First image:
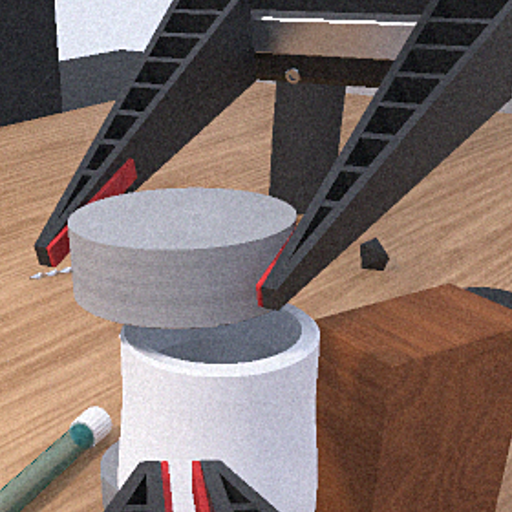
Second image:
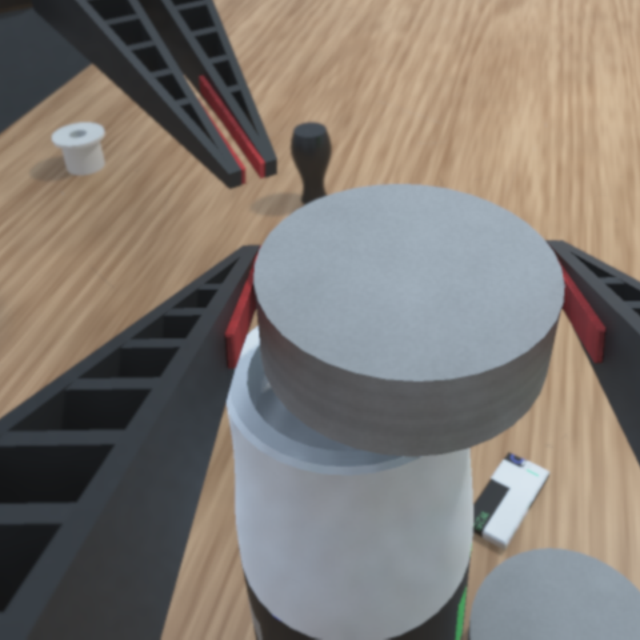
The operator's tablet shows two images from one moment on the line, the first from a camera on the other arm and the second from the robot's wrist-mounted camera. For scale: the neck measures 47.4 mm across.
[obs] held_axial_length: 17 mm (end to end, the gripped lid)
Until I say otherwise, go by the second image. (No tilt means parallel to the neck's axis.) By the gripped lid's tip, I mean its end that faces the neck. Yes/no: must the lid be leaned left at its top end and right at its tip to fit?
yes
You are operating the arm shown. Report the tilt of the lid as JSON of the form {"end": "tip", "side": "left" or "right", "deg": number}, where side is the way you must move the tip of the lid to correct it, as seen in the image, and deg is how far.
{"end": "tip", "side": "right", "deg": 2}
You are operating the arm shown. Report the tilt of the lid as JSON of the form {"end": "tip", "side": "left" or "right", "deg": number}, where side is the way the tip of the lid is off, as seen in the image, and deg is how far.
{"end": "tip", "side": "left", "deg": 2}
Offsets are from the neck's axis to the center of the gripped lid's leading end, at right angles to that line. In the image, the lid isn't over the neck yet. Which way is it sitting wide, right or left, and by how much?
Right, 10.2 mm
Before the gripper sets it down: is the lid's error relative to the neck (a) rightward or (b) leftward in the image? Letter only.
a
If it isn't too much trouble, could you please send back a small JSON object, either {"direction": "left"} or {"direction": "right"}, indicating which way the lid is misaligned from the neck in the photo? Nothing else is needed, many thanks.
{"direction": "right"}
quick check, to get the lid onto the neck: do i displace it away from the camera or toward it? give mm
away from the camera, 0.7 mm
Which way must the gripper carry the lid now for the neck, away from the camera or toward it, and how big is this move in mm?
Away from the camera, 0.7 mm.
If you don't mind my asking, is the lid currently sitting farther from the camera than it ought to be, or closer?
closer
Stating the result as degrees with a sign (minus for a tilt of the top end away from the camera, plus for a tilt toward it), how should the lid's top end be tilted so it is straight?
-2°
